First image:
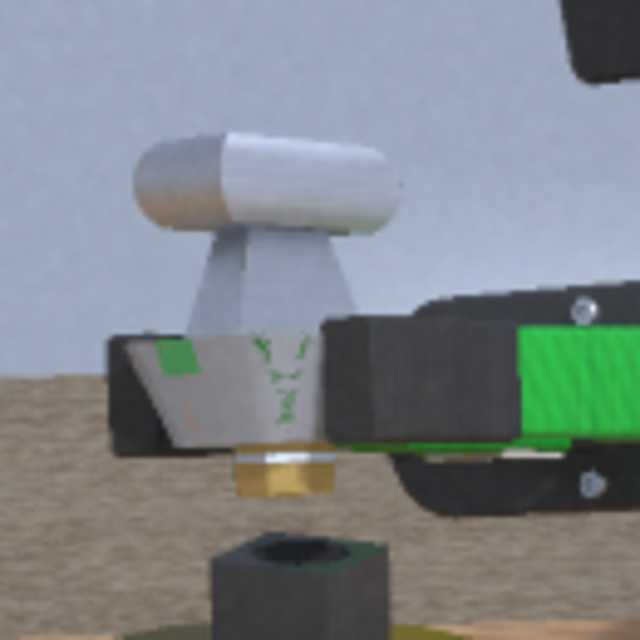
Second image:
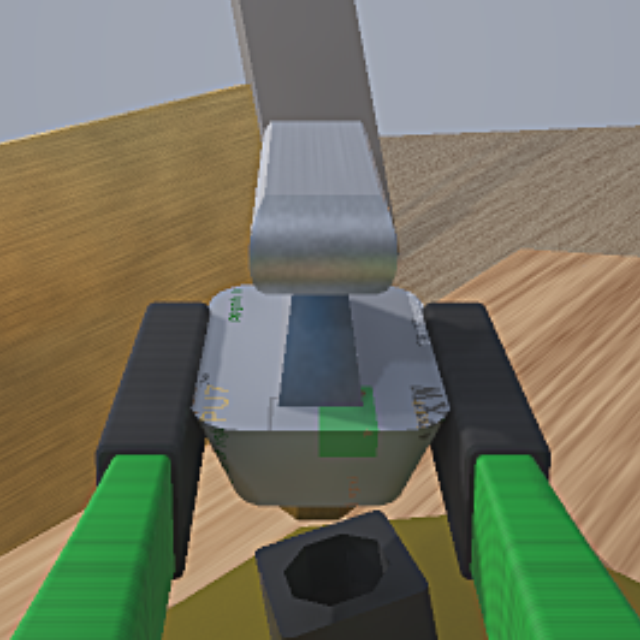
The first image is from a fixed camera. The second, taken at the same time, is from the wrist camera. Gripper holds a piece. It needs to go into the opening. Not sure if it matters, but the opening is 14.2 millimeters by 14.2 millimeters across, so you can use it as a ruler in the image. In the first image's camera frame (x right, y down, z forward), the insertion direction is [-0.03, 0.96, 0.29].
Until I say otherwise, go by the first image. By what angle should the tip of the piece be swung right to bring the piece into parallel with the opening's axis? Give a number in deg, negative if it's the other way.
-2
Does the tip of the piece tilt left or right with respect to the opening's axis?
Right
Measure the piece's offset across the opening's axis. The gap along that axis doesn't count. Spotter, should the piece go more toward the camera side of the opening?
No
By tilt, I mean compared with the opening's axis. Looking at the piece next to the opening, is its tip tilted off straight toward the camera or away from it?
Its tip is tilted off toward the camera.
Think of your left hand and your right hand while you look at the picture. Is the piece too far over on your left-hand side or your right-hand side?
It's too far over on the left-hand side.
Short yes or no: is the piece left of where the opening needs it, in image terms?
Yes
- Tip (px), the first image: (285, 496)
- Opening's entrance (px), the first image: (300, 552)
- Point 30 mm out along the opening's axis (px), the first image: (298, 350)
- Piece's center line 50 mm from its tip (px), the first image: (267, 149)
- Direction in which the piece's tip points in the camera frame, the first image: [0.04, 1.00, 0.07]
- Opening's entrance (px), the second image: (336, 567)
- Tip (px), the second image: (316, 487)
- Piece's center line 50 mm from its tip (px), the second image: (318, 157)
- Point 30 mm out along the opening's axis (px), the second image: (298, 361)
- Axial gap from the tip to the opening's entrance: 9.4 mm
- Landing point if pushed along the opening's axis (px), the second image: (328, 549)
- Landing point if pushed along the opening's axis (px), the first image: (286, 559)
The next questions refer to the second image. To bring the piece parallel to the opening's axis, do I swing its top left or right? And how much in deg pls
Left, 10 deg
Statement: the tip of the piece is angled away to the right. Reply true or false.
false
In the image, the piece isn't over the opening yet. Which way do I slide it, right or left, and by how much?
Right, 0.7 mm
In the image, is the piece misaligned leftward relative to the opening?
Yes
